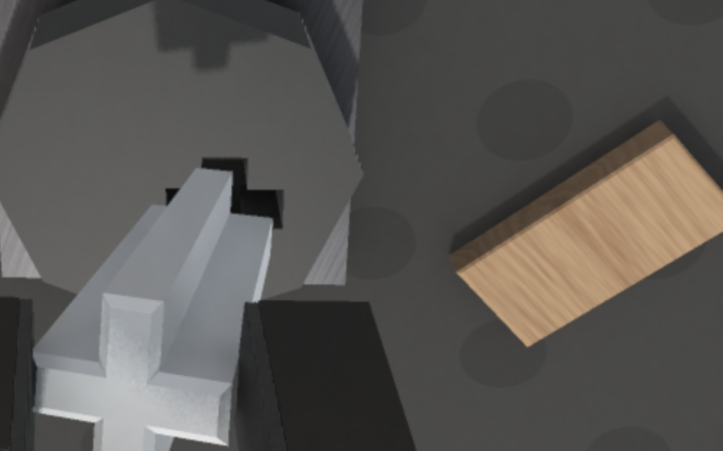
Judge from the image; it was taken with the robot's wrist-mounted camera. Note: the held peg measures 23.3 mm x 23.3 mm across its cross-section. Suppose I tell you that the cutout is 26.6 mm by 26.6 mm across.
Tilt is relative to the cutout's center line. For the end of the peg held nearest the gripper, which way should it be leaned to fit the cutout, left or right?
right

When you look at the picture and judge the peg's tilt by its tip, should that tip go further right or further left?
The tip should go further left.

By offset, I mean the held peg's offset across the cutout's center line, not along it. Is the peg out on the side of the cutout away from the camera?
No

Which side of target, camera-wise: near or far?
Near.

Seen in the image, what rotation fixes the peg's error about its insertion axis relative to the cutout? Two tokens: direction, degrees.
anticlockwise 3

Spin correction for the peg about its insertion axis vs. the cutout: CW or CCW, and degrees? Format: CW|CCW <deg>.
CCW 3

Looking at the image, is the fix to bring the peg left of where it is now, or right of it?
The fix is to bring it right.

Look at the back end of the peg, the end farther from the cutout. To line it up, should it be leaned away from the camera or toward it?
Away

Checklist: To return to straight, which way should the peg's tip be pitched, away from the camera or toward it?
The tip should be pitched 21° toward the camera.
